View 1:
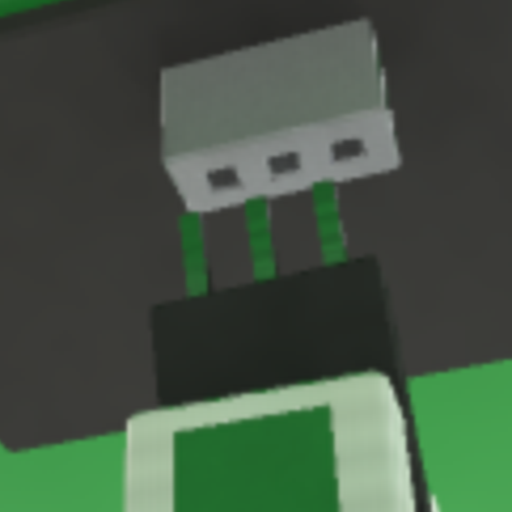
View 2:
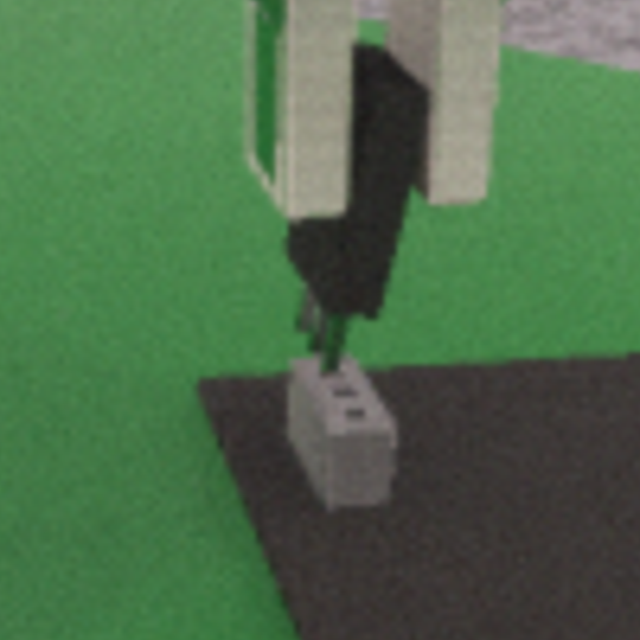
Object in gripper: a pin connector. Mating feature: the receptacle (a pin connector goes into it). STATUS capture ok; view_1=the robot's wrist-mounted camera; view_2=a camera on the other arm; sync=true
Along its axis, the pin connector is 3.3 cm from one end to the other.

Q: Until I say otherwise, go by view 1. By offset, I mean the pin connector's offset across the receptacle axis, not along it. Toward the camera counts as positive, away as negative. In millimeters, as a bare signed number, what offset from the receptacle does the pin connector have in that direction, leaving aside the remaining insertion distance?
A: 3.8
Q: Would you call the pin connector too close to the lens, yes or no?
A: Yes
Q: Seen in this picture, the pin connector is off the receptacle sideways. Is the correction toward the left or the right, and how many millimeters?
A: Toward the right, 2.4 mm
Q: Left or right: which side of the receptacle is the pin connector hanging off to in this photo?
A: left
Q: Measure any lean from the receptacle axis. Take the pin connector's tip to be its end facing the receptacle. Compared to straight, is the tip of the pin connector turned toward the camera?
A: Yes
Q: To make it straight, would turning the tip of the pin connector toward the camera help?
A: No
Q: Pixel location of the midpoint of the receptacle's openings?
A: (283,166)
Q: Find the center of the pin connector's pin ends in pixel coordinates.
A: (257,202)
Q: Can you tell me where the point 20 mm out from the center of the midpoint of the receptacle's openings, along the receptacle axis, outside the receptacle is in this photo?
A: (311,388)
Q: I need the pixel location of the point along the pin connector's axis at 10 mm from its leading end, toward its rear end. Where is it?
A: (274,324)
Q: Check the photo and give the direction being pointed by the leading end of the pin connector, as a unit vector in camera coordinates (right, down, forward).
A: [-0.11, -0.90, 0.41]
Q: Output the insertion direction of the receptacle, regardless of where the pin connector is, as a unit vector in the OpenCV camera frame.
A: [-0.06, -0.85, 0.53]
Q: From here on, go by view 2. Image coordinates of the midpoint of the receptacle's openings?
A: (342,390)
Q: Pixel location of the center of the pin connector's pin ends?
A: (314,350)
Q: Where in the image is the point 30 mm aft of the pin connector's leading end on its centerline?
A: (374,88)
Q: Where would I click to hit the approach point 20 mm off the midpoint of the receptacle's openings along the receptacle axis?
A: (358,226)
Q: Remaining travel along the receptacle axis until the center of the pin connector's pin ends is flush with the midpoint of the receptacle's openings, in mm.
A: 6.1 mm
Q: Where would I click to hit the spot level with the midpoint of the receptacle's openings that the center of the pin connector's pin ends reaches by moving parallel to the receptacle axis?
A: (310,399)
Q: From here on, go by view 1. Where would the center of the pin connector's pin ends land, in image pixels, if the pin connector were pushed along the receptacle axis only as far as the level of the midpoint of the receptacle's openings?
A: (250,139)
